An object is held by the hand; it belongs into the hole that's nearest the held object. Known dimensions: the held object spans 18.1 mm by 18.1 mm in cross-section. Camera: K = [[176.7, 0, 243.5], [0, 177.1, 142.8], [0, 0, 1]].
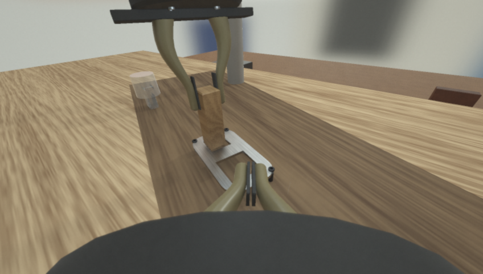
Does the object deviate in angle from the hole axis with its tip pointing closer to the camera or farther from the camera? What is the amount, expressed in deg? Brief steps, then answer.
If it were straight, the object would be seen about 55° from end-on
It's seen about 55° from end-on
Its rear end leans 55 - 55 = 0°
=> 0 deg

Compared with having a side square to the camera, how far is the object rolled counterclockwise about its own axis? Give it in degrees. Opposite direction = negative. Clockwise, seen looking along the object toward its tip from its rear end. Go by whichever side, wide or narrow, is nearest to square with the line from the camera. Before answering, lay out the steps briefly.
Across its tip, its midline runs from [208, 146] to [220, 141]
Square to the camera, that would run from [207, 144] to [221, 142]
So it's rolled about 25° counterclockwise
=> 25
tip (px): [214, 143]
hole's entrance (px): [216, 142]
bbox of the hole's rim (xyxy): [203, 134, 230, 151]
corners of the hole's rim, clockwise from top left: [203, 141], [221, 134], [230, 143], [211, 151]
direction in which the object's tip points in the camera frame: [0.02, 0.81, 0.59]
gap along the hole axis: 2.0 mm
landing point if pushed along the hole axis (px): [214, 145]
